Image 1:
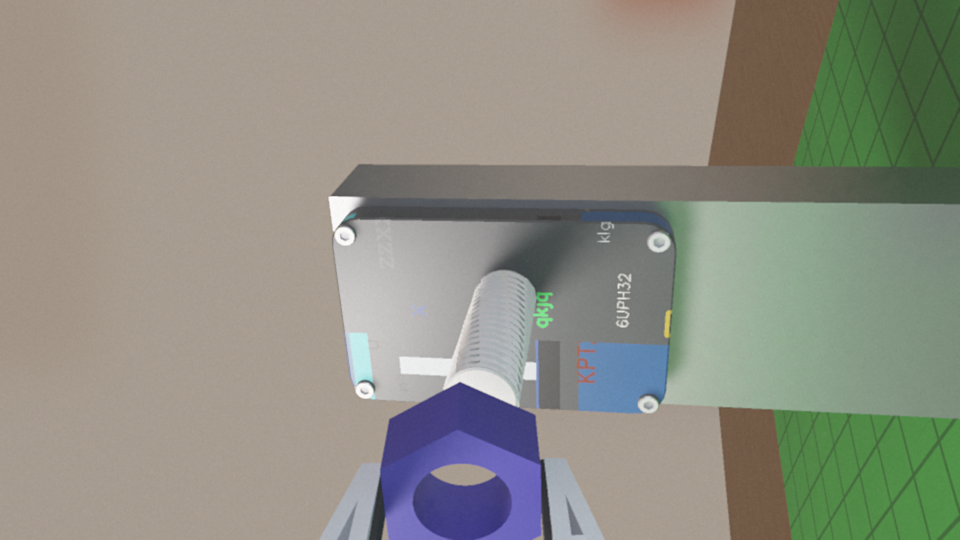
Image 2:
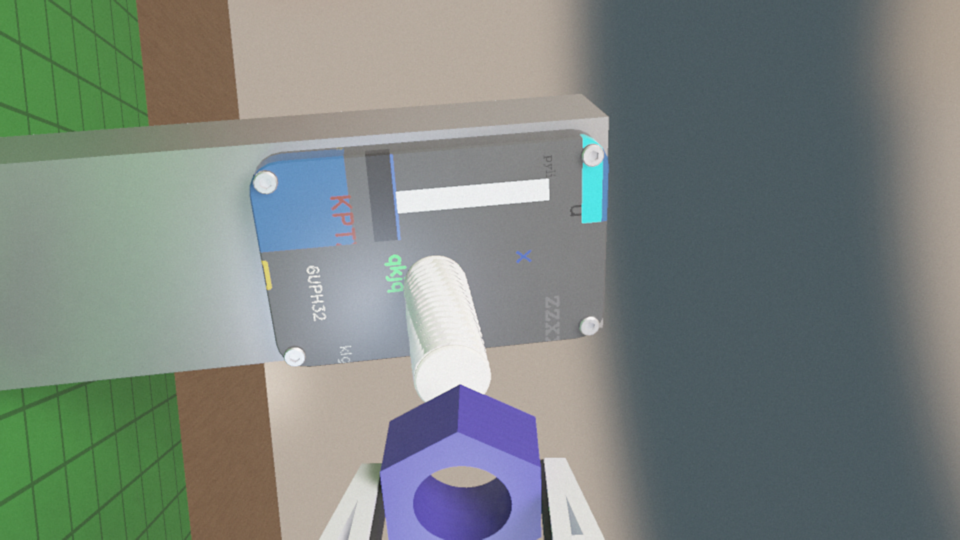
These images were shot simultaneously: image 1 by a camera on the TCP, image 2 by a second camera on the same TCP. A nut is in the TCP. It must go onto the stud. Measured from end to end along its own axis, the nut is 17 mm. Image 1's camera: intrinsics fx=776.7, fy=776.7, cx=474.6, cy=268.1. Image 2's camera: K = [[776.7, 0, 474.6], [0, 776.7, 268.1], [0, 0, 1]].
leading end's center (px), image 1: (464, 449)
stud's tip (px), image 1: (480, 400)
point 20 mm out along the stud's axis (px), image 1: (467, 451)
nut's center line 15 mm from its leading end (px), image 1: (462, 496)
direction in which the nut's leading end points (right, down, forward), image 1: [0.01, -0.43, 0.90]
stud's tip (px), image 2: (452, 380)
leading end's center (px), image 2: (464, 451)
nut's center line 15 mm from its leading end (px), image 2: (462, 498)
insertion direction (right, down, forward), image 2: [-0.13, -0.42, 0.90]
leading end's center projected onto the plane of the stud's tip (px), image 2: (453, 392)
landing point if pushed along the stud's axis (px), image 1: (479, 388)
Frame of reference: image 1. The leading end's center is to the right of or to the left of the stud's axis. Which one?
left
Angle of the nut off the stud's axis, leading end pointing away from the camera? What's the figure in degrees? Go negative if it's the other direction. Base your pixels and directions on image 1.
+2.3
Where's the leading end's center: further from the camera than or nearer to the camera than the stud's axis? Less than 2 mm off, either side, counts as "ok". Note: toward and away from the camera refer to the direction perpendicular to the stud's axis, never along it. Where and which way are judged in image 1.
nearer
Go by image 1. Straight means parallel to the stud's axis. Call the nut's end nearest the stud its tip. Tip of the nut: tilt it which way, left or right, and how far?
7.7° to the right
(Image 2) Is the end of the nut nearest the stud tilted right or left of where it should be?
right
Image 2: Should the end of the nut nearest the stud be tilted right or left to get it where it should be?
left
